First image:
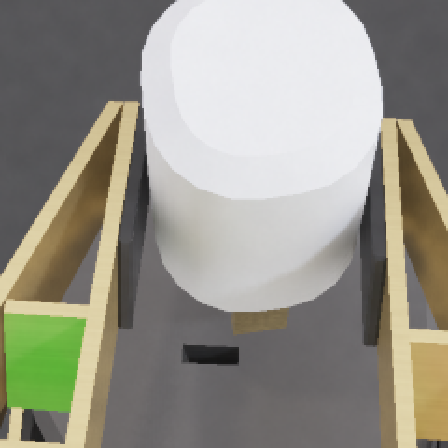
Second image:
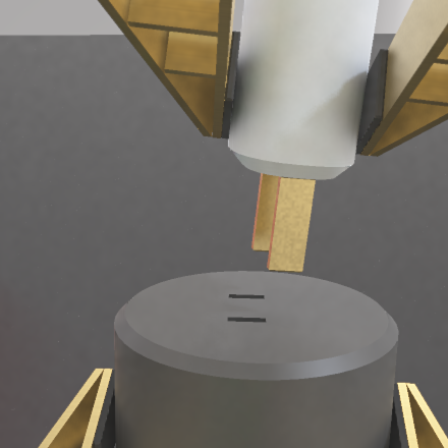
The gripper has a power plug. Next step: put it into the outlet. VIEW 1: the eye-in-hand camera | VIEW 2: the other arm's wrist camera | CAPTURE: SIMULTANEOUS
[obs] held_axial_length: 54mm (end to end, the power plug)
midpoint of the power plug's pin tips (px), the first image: (250, 273)
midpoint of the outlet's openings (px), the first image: (213, 303)
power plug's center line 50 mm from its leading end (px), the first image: (260, 88)
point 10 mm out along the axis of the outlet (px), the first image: (206, 276)
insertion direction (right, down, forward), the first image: [0.10, 0.57, 0.81]
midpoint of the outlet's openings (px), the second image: (246, 307)
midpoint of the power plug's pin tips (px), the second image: (275, 260)
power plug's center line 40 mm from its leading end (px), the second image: (304, 43)
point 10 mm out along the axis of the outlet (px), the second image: (248, 257)
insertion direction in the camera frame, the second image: [-0.03, 0.96, 0.27]
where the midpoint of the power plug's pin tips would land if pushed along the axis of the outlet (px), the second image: (273, 306)
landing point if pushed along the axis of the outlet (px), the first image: (255, 298)
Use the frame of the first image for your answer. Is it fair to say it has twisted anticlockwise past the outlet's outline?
Yes
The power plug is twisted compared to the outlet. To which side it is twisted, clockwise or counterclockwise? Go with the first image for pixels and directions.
Counterclockwise
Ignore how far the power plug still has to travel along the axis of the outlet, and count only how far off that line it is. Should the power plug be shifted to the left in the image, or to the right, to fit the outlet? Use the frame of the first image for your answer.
It should be shifted to the left.
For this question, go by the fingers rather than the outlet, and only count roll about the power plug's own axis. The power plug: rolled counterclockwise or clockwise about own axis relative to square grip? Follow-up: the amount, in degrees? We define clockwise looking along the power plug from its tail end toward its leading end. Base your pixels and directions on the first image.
counterclockwise, 12°
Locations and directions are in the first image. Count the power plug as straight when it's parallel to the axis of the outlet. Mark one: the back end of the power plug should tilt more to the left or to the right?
left
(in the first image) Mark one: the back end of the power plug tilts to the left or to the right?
right
